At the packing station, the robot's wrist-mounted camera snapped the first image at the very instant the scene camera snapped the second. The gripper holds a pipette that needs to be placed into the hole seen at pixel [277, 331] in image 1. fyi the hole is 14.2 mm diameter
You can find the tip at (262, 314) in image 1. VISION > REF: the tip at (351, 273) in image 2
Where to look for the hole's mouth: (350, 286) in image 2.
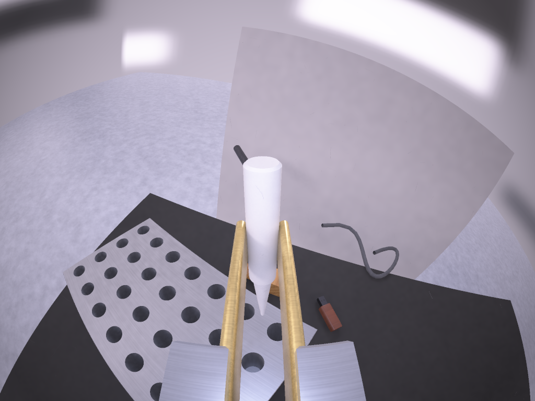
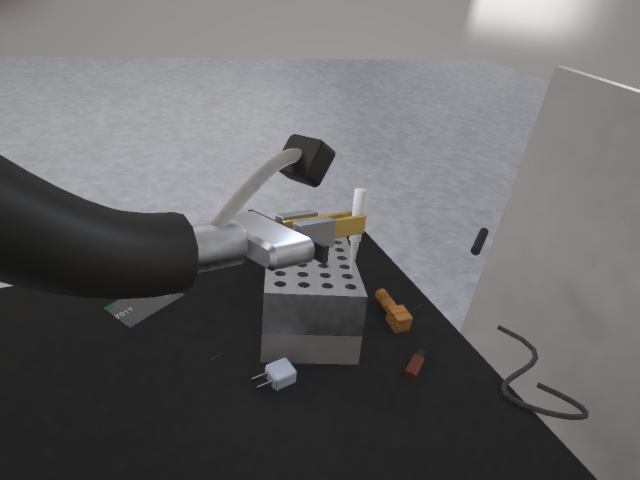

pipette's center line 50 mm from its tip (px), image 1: (262, 265)
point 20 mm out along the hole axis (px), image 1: (280, 319)
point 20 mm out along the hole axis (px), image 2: (352, 271)
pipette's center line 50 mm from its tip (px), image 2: (355, 234)
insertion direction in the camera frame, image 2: [-0.09, 0.93, 0.37]
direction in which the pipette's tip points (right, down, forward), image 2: [-0.09, 0.94, 0.32]
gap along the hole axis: 10 mm
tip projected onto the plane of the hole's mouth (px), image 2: (350, 281)
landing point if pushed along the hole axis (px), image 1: (261, 320)
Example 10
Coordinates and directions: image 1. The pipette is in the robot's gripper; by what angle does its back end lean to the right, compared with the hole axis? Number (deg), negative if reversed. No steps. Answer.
-2
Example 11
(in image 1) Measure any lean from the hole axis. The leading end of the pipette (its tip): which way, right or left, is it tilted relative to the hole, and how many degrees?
Right, 2°
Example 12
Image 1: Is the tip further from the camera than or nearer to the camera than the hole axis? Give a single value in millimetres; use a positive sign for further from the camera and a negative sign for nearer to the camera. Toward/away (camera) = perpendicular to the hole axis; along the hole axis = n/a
7
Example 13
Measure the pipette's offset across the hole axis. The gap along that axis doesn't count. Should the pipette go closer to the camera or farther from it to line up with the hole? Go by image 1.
Closer
